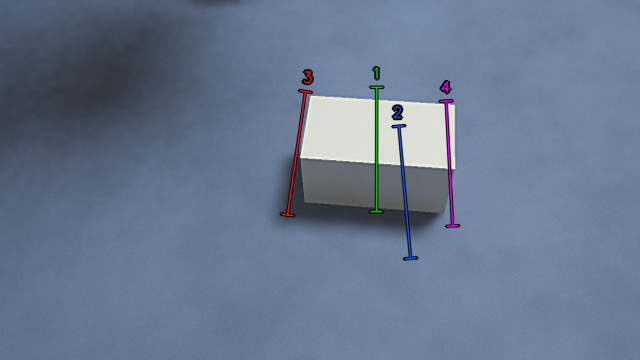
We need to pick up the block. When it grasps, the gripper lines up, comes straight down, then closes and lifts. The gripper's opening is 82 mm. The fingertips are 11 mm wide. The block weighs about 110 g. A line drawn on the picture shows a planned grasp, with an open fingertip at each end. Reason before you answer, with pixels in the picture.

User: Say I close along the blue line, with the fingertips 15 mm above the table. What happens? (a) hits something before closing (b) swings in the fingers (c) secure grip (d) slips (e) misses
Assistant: Open fingertips: [410, 258] and [398, 126]
Way in: clear.
The fingers overlap it by 25 mm from their tips.
Width at the pads: 43 mm
Once gripped, the pads press on it about 15° from head-on.
Weight: about 110 g
Center of mass: [377, 154], 13 mm horizontally from the middle of where it's gripped
The pads can hold that.
Answer: c
